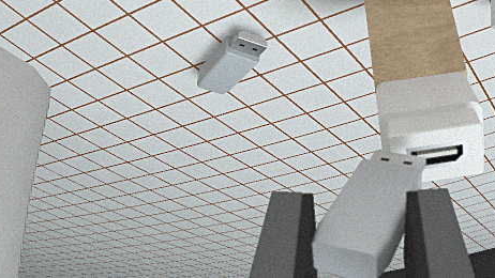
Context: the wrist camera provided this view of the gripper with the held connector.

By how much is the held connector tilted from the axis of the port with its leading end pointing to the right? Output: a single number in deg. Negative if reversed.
20.2
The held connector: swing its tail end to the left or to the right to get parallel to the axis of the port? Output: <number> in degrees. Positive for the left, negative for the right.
-20.2
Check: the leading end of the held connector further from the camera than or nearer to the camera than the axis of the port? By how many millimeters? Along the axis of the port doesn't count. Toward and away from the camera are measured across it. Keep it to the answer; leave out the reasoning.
Nearer, 3.4 mm
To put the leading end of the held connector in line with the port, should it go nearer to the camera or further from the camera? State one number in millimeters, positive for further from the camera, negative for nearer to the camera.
3.4
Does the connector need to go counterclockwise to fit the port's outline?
Yes
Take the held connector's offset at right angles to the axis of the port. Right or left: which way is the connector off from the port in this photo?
It's off to the left.
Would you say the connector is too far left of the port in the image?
Yes
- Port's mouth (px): x=437, y=155
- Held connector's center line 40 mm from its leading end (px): x=348, y=253
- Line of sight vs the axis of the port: 31.3°
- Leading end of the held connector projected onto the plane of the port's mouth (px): x=399, y=153
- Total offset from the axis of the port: 10.7 mm
